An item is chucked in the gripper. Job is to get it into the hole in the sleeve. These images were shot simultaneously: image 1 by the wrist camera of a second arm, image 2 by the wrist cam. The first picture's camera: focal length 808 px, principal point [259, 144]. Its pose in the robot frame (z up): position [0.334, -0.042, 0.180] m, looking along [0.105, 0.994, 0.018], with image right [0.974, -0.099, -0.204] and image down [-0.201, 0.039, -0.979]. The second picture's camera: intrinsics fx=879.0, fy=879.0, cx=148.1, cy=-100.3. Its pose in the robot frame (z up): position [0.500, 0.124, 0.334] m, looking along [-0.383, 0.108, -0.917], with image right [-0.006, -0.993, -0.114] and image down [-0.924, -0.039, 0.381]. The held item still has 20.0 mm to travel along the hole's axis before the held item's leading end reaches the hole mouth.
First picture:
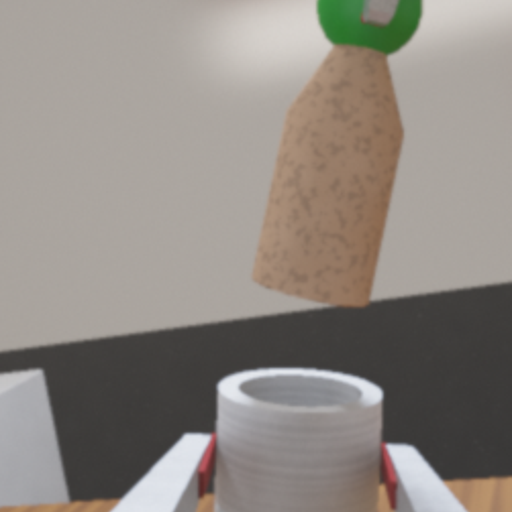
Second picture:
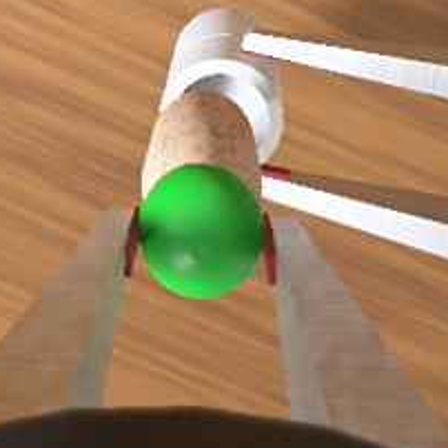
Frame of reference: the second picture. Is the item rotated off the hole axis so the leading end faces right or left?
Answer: Left

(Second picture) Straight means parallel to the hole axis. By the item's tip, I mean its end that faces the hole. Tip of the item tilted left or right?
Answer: Left

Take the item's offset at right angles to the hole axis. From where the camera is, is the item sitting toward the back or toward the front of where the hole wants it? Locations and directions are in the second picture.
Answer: front

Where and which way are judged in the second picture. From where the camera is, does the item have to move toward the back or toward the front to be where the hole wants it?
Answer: back

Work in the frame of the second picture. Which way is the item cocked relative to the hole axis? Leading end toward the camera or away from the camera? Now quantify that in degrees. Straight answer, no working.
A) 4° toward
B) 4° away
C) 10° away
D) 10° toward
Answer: C
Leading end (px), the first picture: [309, 291]
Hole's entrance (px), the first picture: [299, 389]
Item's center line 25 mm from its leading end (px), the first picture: [333, 178]
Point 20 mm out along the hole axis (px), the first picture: [303, 293]
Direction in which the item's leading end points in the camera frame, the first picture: [-0.21, 0.98, -0.02]
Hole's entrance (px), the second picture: [221, 118]
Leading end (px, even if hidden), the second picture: [203, 140]
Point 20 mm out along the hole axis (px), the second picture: [218, 149]
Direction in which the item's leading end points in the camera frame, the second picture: [0.07, 0.02, 1.00]
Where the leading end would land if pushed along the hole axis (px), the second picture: [207, 110]
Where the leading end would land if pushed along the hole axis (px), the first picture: [306, 384]

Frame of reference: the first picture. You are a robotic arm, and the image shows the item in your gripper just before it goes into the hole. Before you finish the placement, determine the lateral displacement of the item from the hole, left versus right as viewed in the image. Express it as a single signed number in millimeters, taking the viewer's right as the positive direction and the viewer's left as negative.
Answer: +1.4 mm
